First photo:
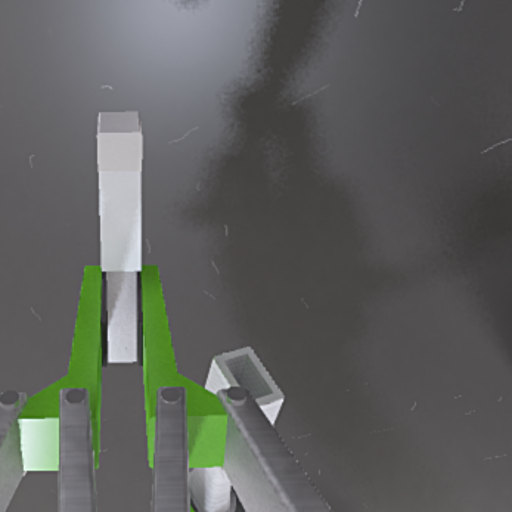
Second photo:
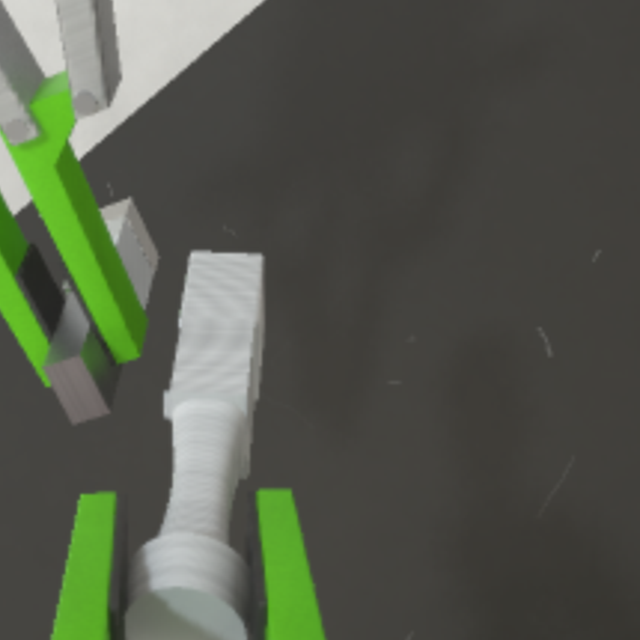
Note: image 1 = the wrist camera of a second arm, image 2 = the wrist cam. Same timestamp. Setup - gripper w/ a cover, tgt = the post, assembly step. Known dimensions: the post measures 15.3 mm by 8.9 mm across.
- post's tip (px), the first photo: [122, 345]
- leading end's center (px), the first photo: [248, 376]
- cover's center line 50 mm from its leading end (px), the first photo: [218, 462]
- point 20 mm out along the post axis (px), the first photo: [122, 392]
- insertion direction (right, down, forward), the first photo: [-0.01, -0.92, -0.39]
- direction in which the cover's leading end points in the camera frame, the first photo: [0.10, -0.82, -0.56]
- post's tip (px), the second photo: [76, 390]
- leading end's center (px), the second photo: [228, 293]
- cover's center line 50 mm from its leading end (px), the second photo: [203, 485]
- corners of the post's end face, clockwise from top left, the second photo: [41, 367], [79, 354], [110, 413], [72, 424]
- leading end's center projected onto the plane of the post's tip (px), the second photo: [229, 286]
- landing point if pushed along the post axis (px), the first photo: [248, 368]
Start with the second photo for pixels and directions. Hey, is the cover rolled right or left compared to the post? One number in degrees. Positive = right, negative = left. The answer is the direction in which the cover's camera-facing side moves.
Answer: 22
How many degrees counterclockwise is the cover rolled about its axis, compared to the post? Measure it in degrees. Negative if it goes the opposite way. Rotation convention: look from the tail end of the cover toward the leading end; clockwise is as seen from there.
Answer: -22
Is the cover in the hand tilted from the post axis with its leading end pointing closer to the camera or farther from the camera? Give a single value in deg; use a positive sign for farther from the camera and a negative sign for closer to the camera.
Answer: -13
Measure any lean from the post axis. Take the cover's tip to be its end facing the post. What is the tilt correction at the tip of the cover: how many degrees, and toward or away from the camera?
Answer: 13° away from the camera
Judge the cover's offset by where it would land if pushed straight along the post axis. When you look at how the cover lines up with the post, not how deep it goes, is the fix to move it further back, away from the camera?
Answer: Yes
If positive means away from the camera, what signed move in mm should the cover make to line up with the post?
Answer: +32.4 mm
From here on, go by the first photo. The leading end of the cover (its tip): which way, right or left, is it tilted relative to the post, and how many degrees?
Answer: Right, 8°
